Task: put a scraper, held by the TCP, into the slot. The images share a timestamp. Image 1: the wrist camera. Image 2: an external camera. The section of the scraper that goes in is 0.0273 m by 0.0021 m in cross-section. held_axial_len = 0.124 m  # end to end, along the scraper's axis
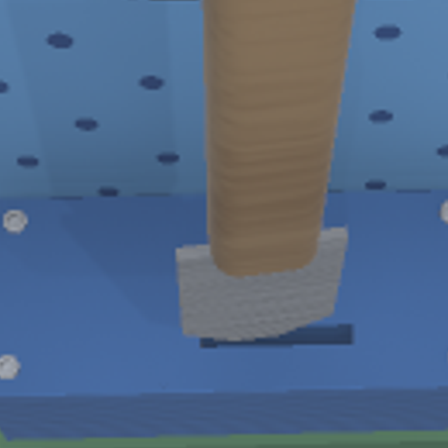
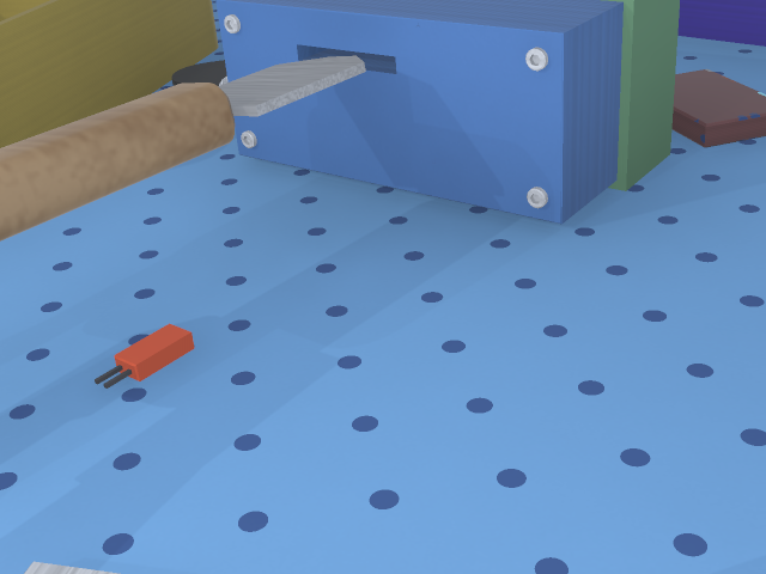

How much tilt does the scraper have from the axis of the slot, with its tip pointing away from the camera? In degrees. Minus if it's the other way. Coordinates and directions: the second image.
-3.0
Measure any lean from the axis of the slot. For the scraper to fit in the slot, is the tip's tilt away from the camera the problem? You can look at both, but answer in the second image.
No
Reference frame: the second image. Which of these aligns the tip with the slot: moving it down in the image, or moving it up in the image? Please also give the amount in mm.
Down, 0.2 mm
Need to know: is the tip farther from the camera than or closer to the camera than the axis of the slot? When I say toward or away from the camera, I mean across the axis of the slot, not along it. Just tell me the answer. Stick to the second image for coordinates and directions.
Closer
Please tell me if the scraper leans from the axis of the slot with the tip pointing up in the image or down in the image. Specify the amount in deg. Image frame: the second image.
Down, 1.0°
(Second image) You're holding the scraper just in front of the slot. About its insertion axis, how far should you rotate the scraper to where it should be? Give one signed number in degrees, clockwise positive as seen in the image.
+8.2°
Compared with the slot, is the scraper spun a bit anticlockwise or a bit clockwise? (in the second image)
anticlockwise
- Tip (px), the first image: [256, 335]
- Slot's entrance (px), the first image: [276, 335]
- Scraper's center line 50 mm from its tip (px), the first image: [264, 213]
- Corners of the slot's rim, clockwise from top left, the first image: [199, 327], [353, 324], [353, 344], [199, 347]
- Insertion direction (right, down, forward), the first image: [-0.01, 0.34, 0.94]
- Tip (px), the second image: [343, 58]
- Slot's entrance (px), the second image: [345, 58]
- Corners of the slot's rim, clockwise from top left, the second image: [296, 44], [395, 56], [396, 74], [298, 60]
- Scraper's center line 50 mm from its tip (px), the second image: [171, 126]
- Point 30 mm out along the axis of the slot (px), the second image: [256, 96]
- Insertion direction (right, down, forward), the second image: [0.59, -0.41, 0.69]
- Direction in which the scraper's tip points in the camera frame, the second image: [0.64, -0.40, 0.66]
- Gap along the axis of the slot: 4.9 mm
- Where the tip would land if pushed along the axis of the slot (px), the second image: [356, 52]
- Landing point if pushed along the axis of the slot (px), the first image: [257, 345]
